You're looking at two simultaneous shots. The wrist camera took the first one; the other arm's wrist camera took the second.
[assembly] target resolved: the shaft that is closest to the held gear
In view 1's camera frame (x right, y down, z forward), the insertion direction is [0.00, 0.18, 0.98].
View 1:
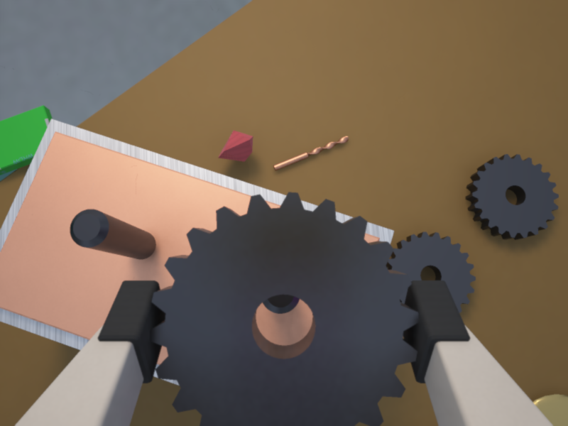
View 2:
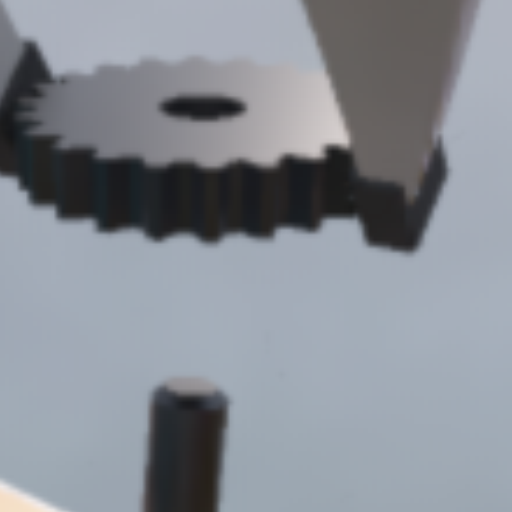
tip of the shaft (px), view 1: (280,293)
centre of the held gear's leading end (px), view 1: (284,316)
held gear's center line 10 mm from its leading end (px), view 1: (283,325)
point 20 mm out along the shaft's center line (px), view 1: (279,293)
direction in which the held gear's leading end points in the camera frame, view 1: [0.01, 0.05, 1.00]
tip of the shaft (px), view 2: (191,385)
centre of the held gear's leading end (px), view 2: (201,177)
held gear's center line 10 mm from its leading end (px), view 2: (202,111)
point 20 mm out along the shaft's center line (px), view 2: (201,263)
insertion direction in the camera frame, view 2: [-0.07, 0.91, 0.41]
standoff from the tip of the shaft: 3.45 cm
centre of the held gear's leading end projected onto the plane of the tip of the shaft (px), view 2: (183,395)
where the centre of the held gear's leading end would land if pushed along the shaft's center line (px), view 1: (284,310)

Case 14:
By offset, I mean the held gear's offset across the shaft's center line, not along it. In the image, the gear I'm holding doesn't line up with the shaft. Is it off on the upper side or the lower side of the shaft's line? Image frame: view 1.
lower

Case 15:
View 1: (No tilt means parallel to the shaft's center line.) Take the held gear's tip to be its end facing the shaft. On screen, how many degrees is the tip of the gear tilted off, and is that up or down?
7.4°, up

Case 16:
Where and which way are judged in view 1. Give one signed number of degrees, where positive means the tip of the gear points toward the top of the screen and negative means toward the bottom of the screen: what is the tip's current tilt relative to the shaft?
7.4

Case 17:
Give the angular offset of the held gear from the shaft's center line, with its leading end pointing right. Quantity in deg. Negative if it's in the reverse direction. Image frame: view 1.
0.7
